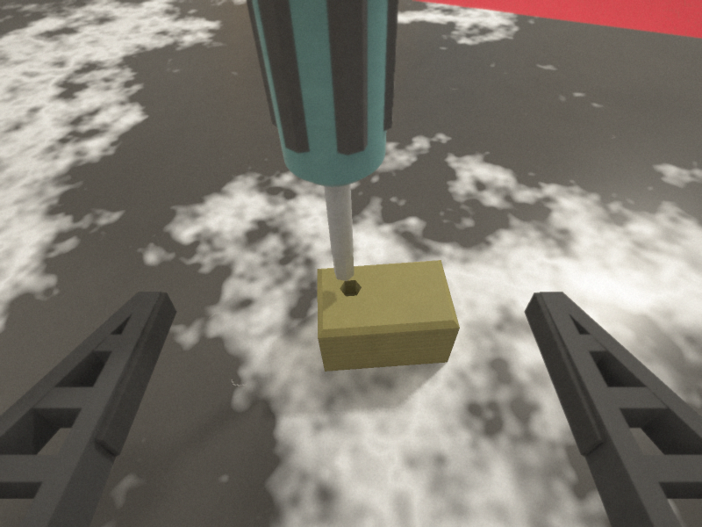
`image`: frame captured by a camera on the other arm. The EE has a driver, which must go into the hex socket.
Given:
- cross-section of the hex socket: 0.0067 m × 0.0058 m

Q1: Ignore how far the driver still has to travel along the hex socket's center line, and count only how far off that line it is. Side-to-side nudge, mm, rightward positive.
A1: 1.6 mm
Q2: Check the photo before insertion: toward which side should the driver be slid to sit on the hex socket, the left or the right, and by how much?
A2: The right, 1.6 mm
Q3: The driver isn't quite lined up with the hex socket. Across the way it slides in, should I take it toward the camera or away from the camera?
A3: toward
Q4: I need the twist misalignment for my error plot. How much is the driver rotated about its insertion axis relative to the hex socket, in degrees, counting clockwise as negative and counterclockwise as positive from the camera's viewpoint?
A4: -18°
